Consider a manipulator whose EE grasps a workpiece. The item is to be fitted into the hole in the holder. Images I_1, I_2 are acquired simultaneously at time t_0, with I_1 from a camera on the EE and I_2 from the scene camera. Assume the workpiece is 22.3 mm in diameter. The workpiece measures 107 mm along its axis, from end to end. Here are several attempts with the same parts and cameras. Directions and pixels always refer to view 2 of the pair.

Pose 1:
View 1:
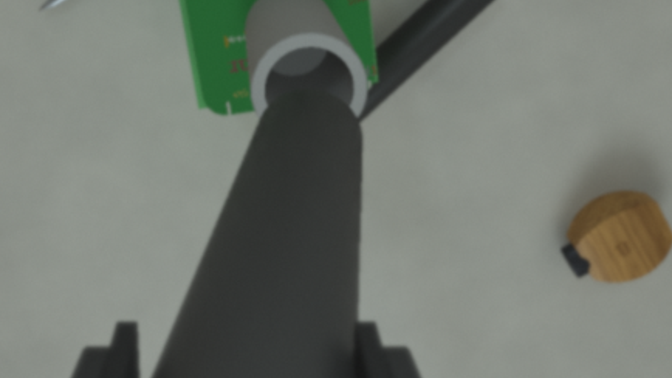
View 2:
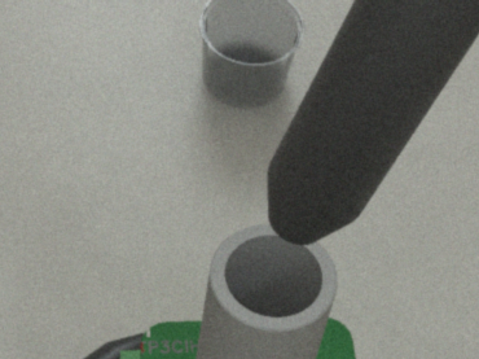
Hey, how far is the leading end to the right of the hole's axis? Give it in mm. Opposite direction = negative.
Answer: 2.2

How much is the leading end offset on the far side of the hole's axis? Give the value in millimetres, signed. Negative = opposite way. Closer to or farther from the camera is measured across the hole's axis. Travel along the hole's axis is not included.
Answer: -1.9
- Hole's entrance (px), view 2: (273, 275)

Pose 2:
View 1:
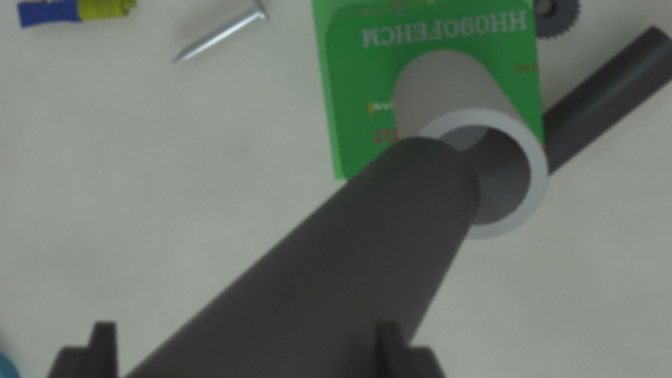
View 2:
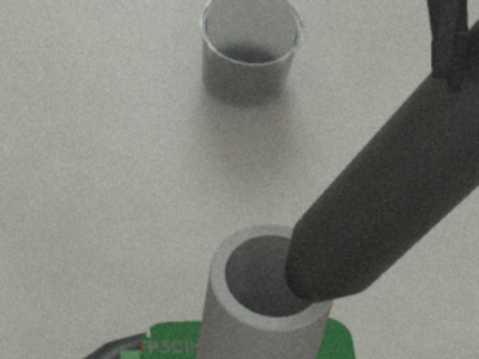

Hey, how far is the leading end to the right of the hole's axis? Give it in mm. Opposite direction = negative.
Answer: 8.4

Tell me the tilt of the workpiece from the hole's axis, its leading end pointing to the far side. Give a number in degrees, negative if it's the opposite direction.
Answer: 0
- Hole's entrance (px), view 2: (273, 275)

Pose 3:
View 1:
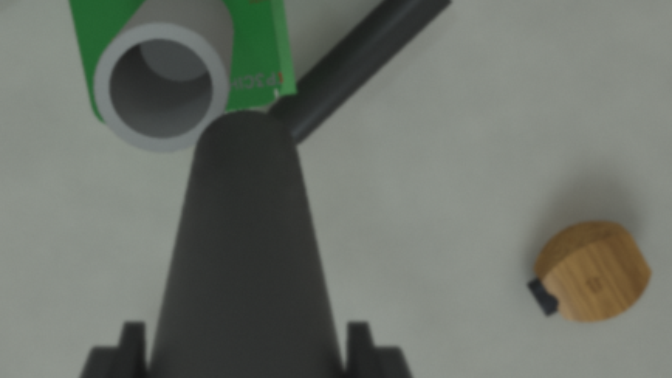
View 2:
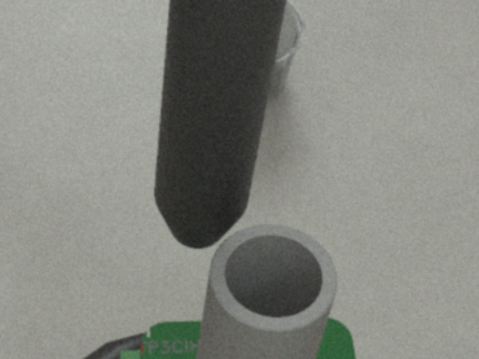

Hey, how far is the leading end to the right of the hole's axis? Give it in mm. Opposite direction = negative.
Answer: -20.3

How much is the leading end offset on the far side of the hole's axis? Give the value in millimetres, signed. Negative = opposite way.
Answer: 10.3

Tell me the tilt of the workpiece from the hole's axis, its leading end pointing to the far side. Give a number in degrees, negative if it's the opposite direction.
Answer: 2
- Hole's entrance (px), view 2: (273, 275)

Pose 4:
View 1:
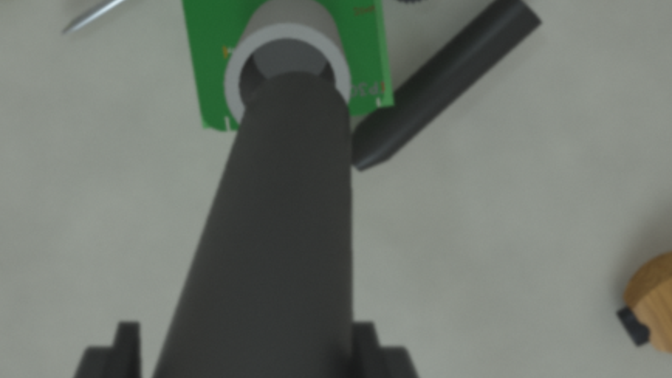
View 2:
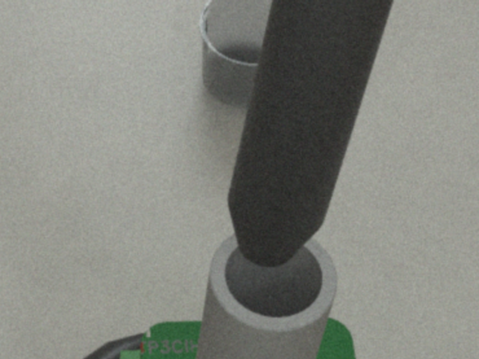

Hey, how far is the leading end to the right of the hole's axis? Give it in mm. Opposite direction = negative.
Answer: -3.3

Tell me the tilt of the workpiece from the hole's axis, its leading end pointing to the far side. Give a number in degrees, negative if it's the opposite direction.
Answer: -8
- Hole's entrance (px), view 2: (273, 275)

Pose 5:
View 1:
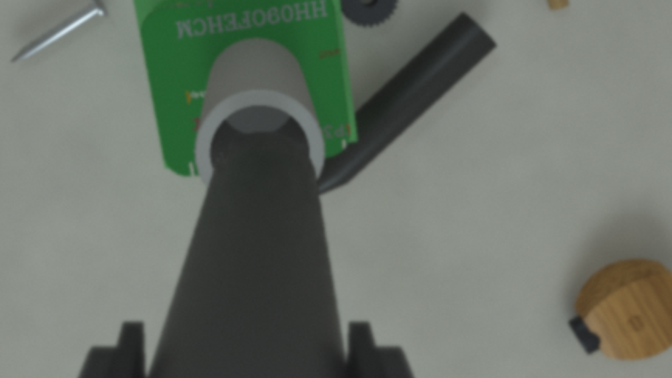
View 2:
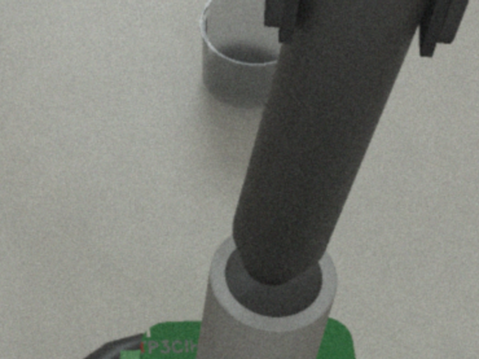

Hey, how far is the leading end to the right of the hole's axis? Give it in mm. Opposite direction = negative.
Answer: -1.5

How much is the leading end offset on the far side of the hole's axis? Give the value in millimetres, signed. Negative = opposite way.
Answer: 1.3

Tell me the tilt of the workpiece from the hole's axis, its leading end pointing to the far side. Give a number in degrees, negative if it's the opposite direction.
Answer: 4
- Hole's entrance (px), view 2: (273, 275)

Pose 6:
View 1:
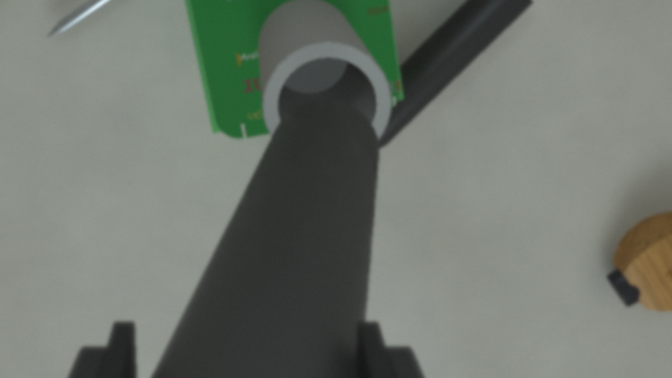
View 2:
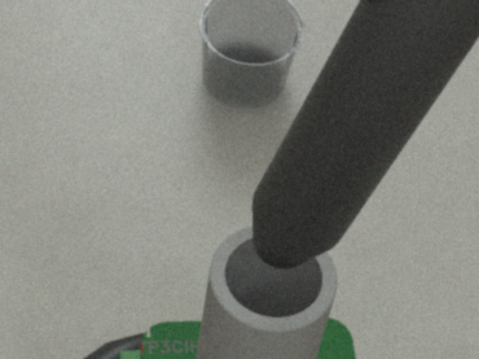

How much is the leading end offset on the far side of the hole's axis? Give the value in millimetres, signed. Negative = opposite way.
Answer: 2.5
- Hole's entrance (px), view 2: (273, 275)
